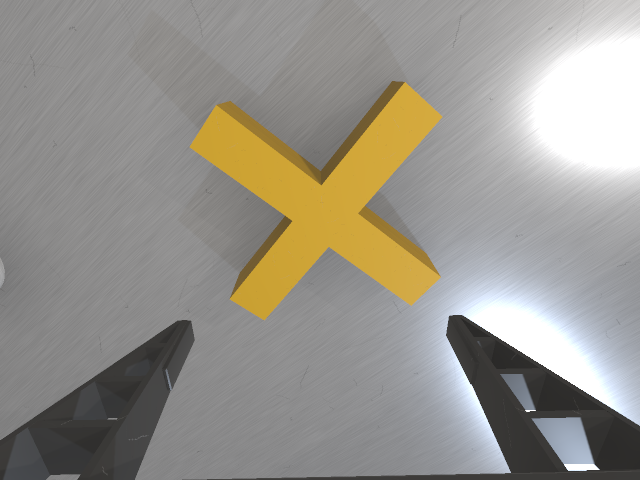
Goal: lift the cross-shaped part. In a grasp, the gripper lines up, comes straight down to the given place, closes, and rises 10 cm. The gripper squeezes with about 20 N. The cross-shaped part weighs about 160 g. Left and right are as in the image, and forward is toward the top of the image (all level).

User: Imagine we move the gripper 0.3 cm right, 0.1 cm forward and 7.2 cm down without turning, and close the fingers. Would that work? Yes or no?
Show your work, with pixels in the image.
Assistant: Open fingertips: (245, 234) and (405, 231)
Their height above the table: 3.7 cm
Way in: clear.
Between the pads: nothing. They close 0.8 cm short of it.
Answer: No
